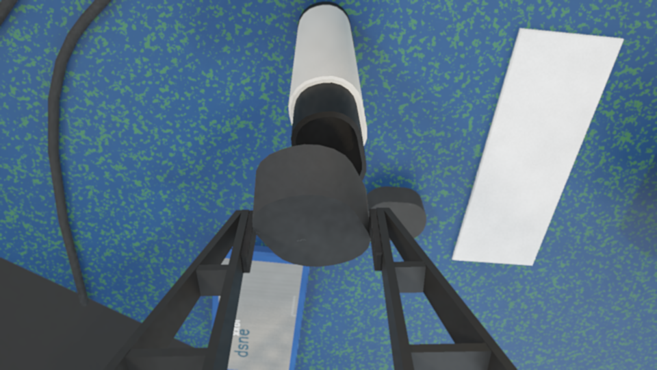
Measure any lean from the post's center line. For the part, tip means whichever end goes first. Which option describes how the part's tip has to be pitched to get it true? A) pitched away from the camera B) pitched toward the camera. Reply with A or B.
A
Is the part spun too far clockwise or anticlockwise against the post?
anticlockwise
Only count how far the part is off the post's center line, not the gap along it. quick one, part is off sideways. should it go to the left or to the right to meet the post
to the right
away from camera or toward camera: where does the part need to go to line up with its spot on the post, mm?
toward camera, 0.8 mm
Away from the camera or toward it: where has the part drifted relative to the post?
Away from it
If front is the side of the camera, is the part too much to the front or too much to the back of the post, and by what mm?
Too much to the back, 0.8 mm.
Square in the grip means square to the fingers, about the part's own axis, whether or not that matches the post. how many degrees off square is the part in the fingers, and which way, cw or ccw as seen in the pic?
21.2° ccw
